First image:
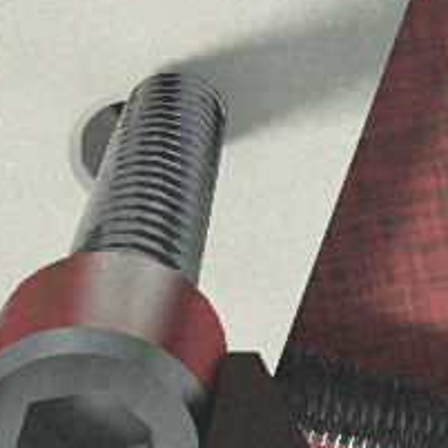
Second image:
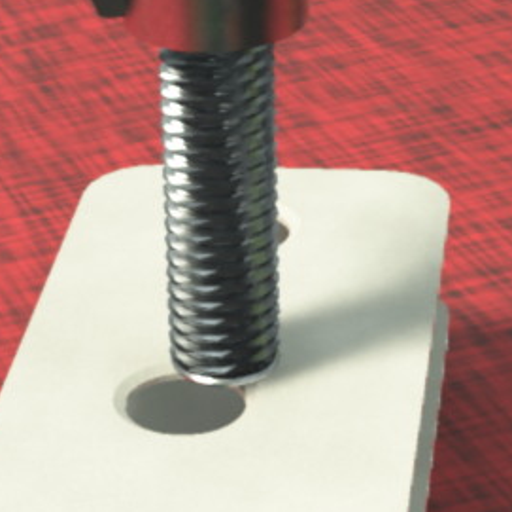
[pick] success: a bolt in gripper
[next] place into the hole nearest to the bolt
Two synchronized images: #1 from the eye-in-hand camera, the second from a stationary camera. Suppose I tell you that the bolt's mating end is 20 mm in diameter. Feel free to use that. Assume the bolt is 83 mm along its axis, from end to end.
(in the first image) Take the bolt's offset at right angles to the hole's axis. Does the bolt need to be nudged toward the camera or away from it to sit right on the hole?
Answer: Away from it
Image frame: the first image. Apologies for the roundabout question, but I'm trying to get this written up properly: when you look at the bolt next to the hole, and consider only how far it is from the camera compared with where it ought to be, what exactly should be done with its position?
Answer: Move it farther from the camera
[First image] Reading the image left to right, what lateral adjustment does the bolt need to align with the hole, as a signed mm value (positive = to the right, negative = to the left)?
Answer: -5.4 mm
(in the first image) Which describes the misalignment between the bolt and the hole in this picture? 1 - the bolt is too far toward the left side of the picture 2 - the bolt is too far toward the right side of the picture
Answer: 2
